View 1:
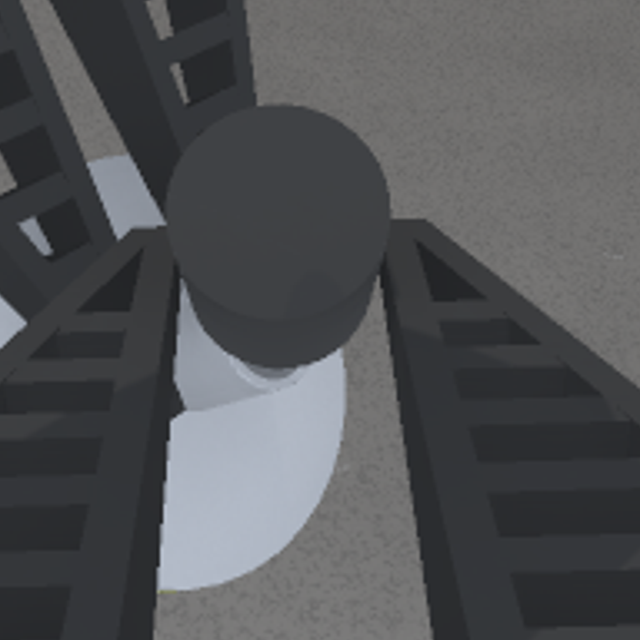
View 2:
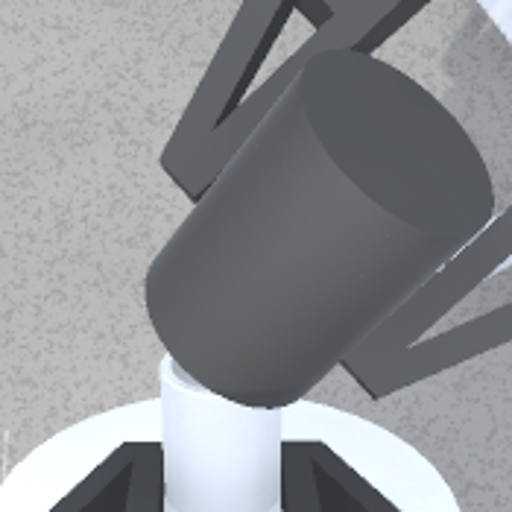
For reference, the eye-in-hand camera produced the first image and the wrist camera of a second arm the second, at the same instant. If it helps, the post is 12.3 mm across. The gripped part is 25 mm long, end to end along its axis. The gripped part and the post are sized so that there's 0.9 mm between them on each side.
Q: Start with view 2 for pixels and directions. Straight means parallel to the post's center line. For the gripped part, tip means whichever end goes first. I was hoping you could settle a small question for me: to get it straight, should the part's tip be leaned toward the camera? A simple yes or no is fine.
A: Yes
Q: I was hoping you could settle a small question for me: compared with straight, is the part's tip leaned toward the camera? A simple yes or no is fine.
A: No
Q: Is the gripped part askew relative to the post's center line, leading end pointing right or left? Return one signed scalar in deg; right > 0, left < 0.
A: -31.5
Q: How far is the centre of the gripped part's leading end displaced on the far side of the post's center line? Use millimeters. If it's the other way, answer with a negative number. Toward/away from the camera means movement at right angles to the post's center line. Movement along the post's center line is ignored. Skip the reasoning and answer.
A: -5
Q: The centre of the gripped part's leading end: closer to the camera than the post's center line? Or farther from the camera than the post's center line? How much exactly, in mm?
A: 5 mm closer
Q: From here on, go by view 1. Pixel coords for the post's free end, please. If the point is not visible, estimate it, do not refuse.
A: [269, 332]
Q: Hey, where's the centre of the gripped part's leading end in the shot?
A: [280, 278]
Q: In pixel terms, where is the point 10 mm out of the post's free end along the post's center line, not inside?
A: [329, 313]
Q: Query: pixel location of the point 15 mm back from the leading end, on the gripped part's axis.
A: [278, 239]
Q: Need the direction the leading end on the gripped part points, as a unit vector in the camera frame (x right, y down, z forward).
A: [0.02, 0.27, 0.96]
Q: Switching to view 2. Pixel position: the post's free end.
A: [221, 363]
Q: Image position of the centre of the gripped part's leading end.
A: [232, 324]
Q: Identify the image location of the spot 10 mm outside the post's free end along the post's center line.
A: [220, 271]
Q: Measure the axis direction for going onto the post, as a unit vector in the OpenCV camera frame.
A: [0.02, 0.83, 0.55]
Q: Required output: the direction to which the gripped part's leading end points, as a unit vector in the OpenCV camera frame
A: [-0.50, 0.50, 0.71]
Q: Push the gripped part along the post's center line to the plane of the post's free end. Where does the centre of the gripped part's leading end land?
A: [232, 390]
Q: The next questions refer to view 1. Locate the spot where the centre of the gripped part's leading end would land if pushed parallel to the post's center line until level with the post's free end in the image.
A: [239, 293]
